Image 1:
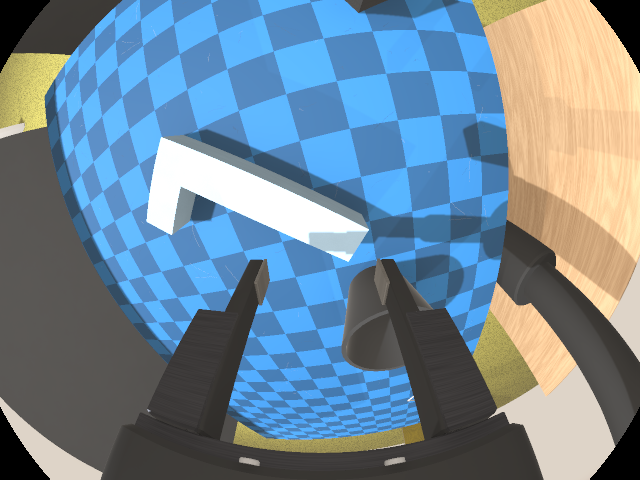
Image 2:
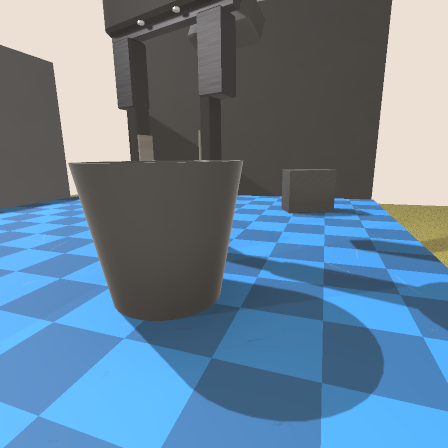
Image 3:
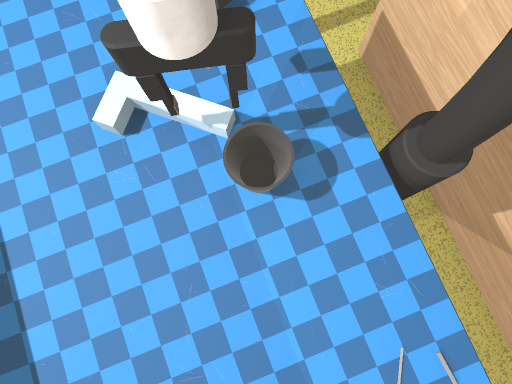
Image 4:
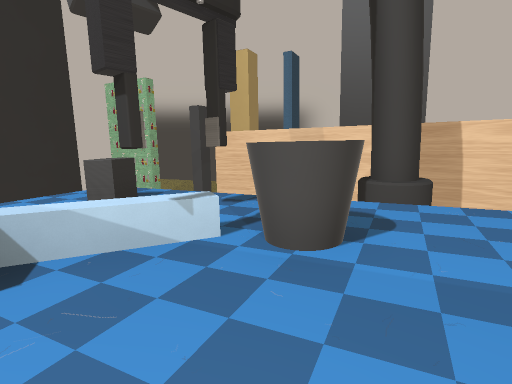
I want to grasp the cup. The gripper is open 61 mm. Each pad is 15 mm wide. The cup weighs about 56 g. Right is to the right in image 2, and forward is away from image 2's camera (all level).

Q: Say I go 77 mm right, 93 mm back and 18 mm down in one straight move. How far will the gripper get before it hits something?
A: About 79 mm
